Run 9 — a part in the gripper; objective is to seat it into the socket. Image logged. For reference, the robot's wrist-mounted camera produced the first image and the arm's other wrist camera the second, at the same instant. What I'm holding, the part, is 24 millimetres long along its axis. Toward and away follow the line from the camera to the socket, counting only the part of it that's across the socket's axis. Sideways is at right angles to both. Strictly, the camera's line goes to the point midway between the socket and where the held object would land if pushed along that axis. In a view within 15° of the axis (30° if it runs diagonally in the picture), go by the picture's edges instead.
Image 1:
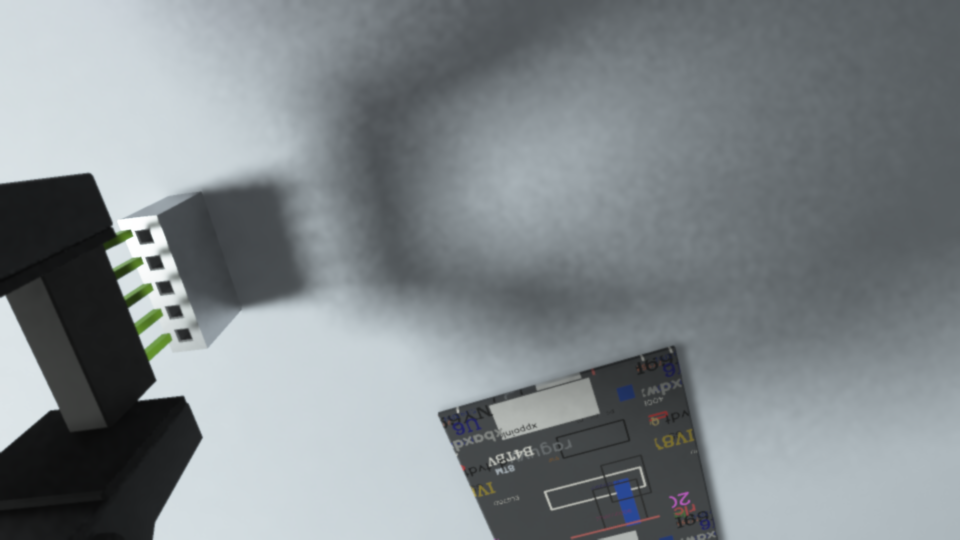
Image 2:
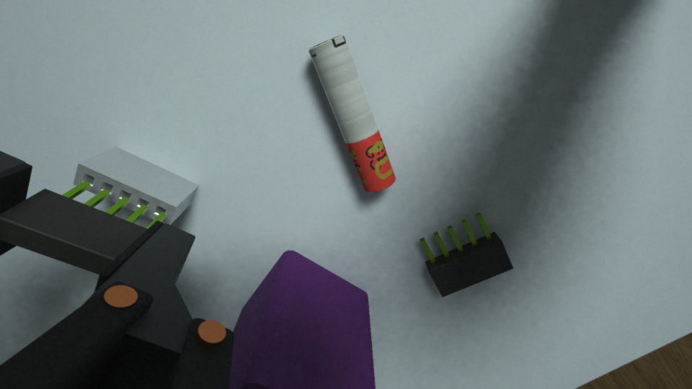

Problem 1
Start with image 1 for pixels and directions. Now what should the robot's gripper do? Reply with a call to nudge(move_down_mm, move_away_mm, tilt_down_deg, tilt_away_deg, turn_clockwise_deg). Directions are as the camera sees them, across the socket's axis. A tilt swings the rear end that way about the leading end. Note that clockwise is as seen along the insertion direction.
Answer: nudge(1.9, -0.1, 2, 3, 0)
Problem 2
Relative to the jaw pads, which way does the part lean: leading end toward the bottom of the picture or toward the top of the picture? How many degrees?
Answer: down, 2.8°
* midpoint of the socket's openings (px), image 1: (164, 288)
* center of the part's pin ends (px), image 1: (148, 287)
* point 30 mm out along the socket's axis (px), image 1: (44, 382)
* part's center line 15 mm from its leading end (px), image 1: (95, 323)
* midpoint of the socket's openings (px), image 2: (125, 196)
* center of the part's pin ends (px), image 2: (126, 199)
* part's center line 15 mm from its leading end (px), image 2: (91, 229)
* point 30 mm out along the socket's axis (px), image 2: (37, 255)
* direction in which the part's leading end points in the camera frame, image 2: [-0.02, -0.45, 0.89]
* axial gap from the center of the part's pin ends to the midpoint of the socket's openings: 2.7 mm
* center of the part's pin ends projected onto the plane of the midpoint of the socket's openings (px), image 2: (131, 195)
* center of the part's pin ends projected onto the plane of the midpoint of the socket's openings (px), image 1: (157, 280)
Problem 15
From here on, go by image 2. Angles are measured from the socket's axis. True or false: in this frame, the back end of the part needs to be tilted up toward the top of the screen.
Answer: True
